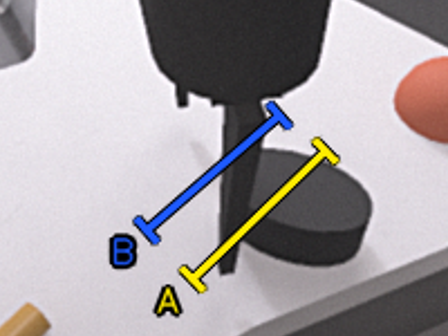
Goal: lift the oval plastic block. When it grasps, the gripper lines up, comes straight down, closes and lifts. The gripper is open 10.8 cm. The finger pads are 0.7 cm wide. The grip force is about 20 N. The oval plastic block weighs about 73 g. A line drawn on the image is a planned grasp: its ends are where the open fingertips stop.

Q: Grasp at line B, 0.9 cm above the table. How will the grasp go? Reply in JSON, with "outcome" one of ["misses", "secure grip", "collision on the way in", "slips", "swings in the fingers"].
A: {"outcome": "misses"}
